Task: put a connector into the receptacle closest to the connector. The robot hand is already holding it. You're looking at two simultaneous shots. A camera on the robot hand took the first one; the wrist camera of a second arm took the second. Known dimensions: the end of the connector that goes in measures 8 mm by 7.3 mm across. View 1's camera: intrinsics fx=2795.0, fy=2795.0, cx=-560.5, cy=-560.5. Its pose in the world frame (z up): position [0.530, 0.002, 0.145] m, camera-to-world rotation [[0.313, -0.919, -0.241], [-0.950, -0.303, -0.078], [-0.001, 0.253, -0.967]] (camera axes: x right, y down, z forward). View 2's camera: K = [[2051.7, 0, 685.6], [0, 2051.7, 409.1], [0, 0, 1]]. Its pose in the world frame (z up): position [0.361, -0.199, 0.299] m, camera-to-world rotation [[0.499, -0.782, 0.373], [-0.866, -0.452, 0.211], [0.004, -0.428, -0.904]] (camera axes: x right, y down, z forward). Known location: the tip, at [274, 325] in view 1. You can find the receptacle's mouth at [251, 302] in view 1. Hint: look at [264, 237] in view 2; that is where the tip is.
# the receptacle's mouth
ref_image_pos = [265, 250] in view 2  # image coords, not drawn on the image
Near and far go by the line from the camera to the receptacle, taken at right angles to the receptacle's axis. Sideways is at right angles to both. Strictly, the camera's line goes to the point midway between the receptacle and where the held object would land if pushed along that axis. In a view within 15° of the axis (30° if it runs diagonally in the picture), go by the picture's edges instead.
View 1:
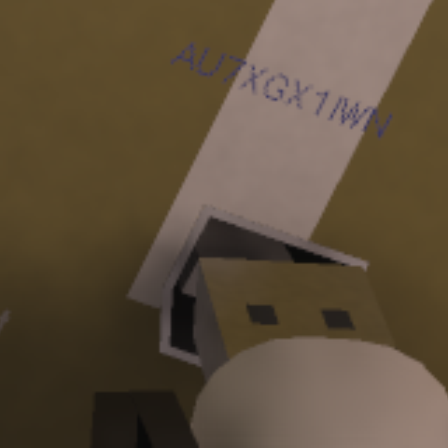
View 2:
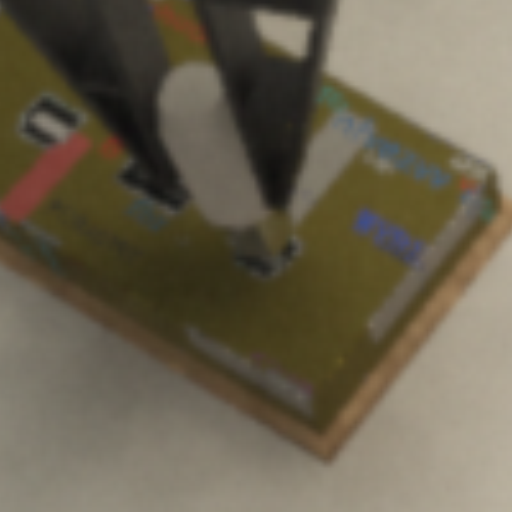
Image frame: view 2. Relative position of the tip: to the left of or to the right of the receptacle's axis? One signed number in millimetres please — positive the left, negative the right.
-1

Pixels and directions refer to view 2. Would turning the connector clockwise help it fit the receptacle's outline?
Yes.

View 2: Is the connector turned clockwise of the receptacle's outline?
No.

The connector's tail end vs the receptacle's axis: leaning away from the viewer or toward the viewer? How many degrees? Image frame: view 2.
away, 6°

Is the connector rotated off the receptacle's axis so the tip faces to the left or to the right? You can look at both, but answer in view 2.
right

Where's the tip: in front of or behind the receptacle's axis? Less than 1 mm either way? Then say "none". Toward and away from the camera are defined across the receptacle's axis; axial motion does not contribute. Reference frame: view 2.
none

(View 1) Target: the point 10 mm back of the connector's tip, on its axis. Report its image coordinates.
[311, 435]

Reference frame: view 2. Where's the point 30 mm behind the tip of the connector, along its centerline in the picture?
[206, 120]

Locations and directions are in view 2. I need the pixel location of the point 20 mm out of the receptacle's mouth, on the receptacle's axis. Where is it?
[240, 183]

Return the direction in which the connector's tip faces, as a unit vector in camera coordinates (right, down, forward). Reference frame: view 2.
[0.10, 0.49, 0.87]

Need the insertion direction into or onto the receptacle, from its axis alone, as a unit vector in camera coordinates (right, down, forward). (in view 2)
[0.00, 0.43, 0.90]

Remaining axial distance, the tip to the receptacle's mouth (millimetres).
3 mm

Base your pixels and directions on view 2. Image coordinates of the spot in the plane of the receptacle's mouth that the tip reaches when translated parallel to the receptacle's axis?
[268, 247]

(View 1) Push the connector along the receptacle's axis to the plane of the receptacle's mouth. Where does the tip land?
[257, 292]
